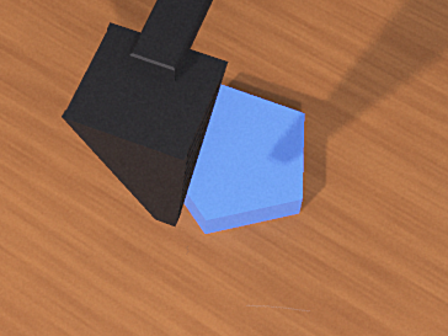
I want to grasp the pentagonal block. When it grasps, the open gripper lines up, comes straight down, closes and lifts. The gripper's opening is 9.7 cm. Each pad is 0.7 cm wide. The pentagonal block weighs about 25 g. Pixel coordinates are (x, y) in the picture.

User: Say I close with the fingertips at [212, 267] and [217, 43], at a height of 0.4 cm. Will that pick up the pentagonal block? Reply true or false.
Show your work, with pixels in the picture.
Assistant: Way in: clear.
The fingers overlap it by 0.9 cm from their tips.
Width at the pads: 5.8 cm
Once gripped, the pads press on it about 5° from head-on.
Weight: about 25 g
Center of mass: [235, 158], 0.8 cm horizontally from the middle of where it's gripped
The pads can hold that.
Answer: true
